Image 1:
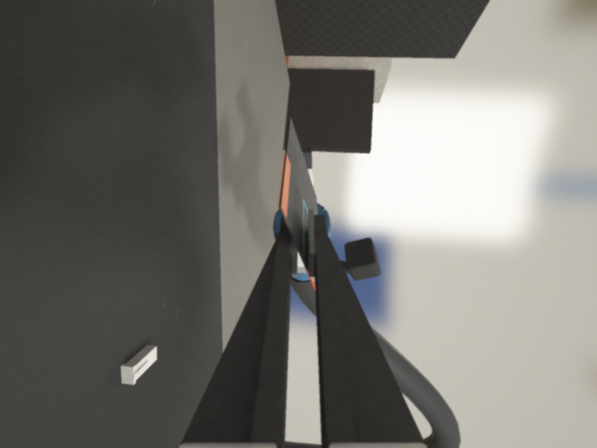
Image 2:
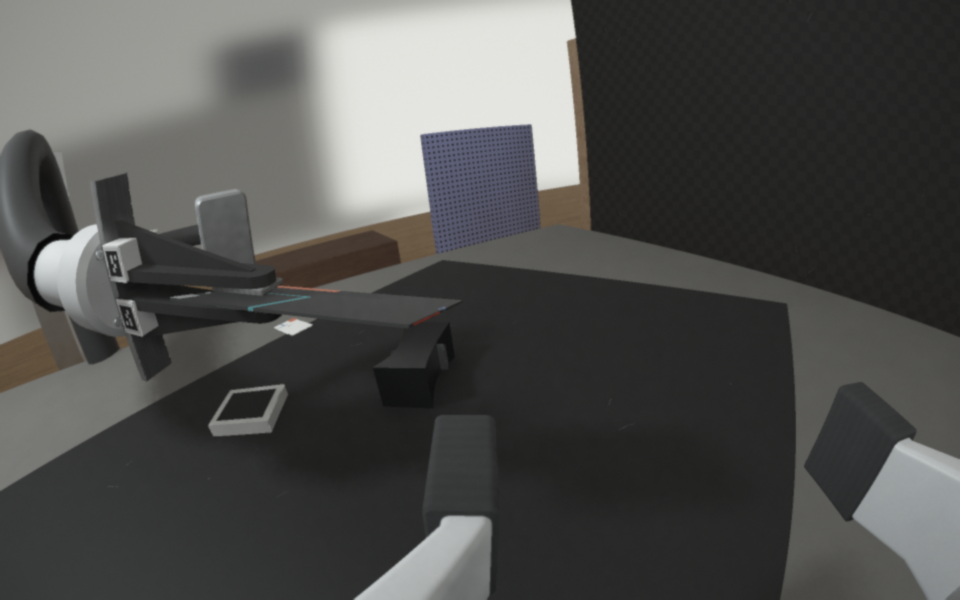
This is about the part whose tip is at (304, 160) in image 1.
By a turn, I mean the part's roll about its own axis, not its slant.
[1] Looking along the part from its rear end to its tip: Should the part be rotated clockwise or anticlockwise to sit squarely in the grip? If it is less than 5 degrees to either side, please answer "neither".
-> Clockwise
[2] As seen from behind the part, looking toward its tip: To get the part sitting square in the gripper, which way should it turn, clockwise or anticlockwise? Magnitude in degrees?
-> 17 degrees clockwise
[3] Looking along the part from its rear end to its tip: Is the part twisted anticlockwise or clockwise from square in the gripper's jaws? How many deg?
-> 17 degrees anticlockwise
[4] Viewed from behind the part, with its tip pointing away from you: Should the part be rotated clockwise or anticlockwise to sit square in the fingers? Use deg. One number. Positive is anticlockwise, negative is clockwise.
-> -17
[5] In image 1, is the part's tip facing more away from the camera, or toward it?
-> Away
